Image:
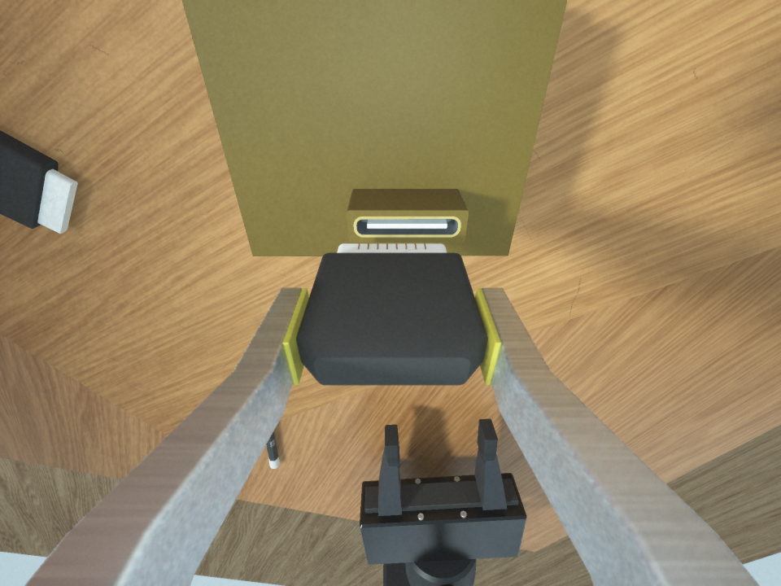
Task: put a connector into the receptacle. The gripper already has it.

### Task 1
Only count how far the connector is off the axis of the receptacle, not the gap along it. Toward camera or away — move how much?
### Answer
2.5 mm toward the camera.
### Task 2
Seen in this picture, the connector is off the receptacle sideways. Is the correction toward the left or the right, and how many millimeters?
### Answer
Toward the right, 5.3 mm
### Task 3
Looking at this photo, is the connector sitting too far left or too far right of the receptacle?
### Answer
It's sitting too far left.
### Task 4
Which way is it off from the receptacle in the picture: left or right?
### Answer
Left
